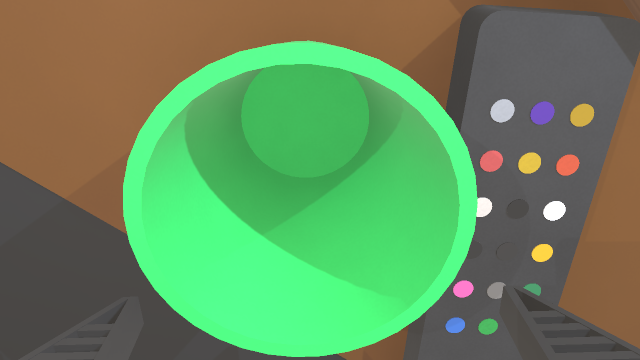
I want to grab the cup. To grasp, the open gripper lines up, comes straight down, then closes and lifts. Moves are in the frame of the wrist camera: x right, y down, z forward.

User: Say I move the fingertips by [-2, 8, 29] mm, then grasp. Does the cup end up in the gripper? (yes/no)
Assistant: no

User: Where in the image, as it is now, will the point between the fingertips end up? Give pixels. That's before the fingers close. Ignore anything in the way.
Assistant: [312, 307]

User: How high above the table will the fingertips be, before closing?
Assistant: 46 mm
